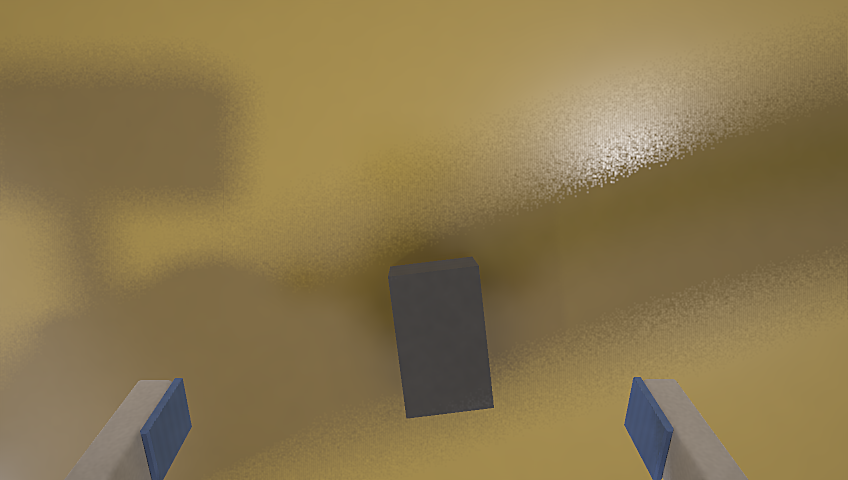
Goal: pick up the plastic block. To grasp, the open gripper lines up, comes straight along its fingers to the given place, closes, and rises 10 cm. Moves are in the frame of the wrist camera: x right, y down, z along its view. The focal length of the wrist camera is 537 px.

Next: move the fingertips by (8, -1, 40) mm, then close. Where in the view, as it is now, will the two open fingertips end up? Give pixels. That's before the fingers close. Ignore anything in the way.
(283, 353) and (602, 353)

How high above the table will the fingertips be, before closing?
23 mm

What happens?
The fingers miss it, and close on air.
